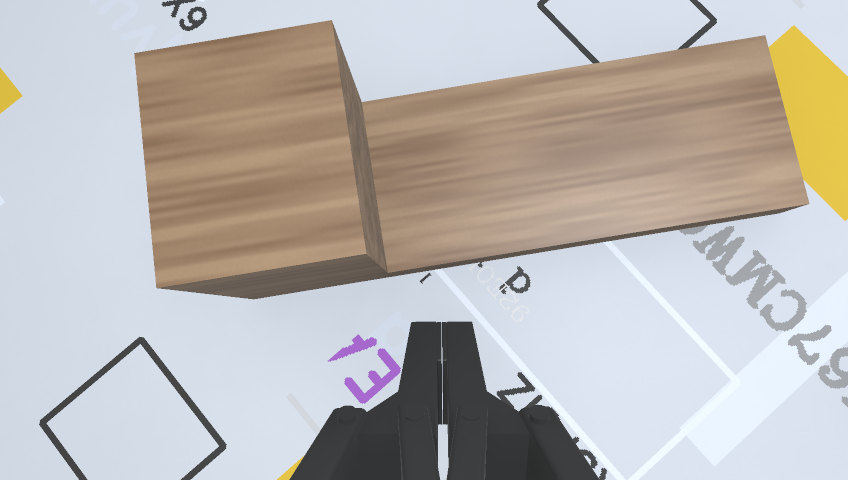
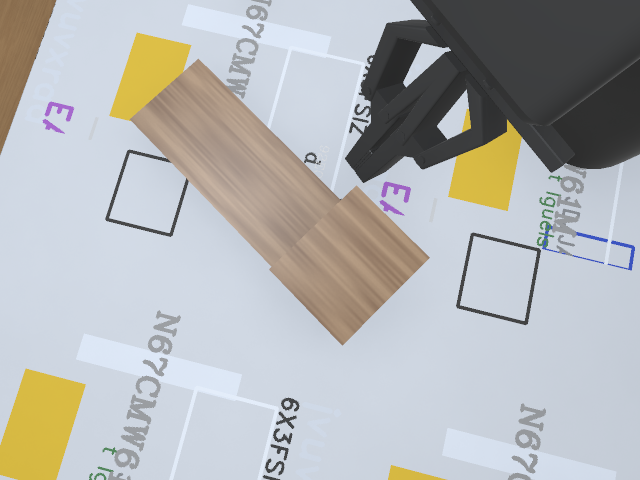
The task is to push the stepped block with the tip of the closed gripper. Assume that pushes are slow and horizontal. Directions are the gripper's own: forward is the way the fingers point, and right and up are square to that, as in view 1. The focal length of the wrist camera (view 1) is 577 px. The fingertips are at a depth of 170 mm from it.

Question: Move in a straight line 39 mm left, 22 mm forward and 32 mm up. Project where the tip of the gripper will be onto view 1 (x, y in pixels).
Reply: (311, 225)

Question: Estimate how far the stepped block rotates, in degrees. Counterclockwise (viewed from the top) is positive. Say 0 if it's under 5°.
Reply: -20
